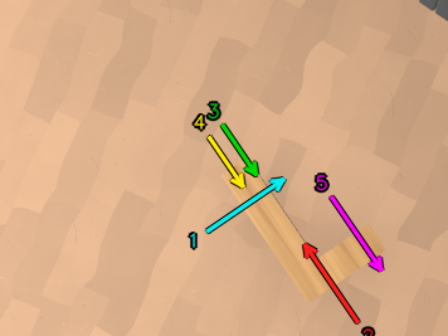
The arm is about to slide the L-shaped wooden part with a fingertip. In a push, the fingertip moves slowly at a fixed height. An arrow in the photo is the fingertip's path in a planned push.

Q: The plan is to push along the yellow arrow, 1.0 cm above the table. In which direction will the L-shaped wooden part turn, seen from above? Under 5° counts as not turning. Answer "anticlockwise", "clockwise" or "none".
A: none
